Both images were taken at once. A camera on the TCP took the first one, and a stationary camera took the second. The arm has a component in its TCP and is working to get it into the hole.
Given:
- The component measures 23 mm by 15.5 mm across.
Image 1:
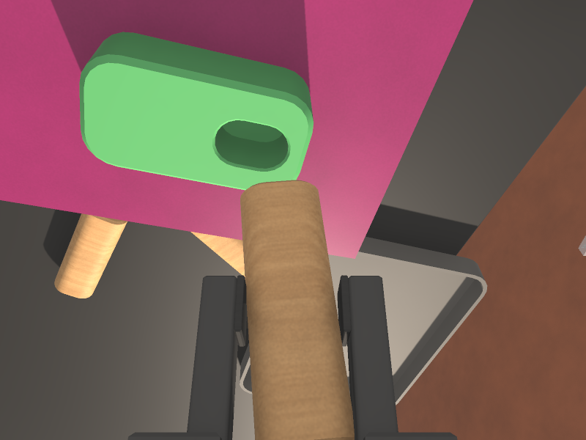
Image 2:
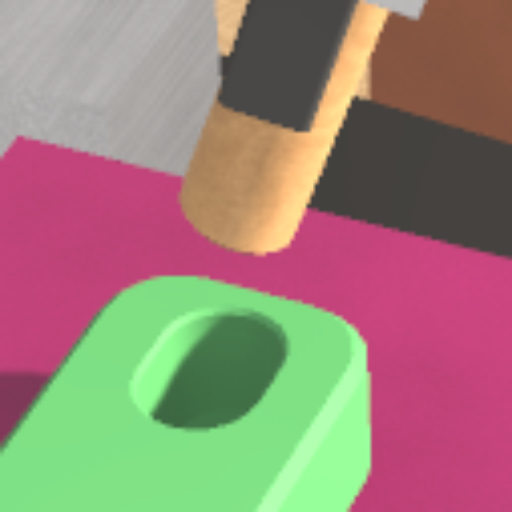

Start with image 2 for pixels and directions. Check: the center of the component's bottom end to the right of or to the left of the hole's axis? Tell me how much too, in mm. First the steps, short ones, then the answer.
Tip at [239, 203], hole at [210, 367]
Gap along the axis ≈ 21.0 mm
Pushed straight in, it lands at [248, 326]
Its miss has a component of 40.6 px to the right
Scale that way ≈ 7.58 px/mm
Offset = 40.6 / 7.58 = 5.4 mm
=> 5.4 mm right
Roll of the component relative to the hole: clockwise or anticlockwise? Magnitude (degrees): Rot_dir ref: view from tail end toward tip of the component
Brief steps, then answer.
Across its tip, its midline runs from [191, 184] to [287, 221]
Matched to the hole, that would run from [195, 178] to [284, 227]
So it's rolled about 14° anticlockwise
=> 14° anticlockwise
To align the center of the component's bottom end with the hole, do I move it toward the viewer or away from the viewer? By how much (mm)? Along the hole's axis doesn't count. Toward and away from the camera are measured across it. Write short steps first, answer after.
Image 2: tip at [239, 203], hole at [210, 367]
Image 1: tip at [279, 193], hole at [251, 146]
Let g be the gap along the axis, d the offset away from image 2's camera, and s the offset to the right in image 2
s ≈ 5.4 mm
In image 2 it looks 20.8 mm out along the axis: 0.75 g + 0.66 d = 20.8
In image 1 it looks 9.0 mm across the axis (right is positive): 0.94 d + 0.33 s = 9.0
Solving: g = 21.0 mm, d = 7.7 mm
=> 7.7 mm toward
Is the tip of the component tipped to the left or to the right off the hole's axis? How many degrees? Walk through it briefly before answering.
Tip at [239, 203]
10 mm back along its center line: [263, 143]
If it were straight, that would be at [235, 141]
The difference has a component of 28.1 px to the right
At about 7.89 px/mm, that's 28.1 / 7.89 = 3.6 mm
Its tail end leans asin(3.6 / 10) = 21° that way, so its tip points to the left
=> 21° left
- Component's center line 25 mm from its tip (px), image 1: [287, 271]
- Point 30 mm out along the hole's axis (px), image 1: [247, 203]
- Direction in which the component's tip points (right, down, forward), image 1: [-0.10, -0.87, 0.49]
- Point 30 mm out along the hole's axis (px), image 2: [196, 187]
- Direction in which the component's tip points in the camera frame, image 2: [-0.34, 0.65, 0.68]
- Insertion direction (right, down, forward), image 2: [0.02, 0.67, 0.74]
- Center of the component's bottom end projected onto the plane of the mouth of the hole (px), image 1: [278, 155]
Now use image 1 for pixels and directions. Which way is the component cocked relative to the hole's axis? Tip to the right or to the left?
Left
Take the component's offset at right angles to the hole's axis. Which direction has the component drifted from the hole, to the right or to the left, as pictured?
It has drifted to the right.
